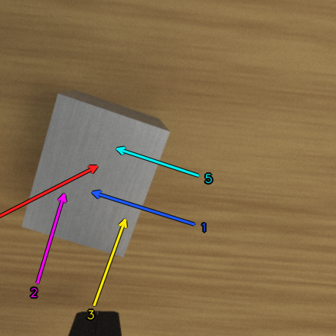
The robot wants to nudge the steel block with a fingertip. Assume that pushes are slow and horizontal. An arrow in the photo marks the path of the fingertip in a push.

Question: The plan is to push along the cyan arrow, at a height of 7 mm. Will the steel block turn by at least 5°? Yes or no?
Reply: Yes
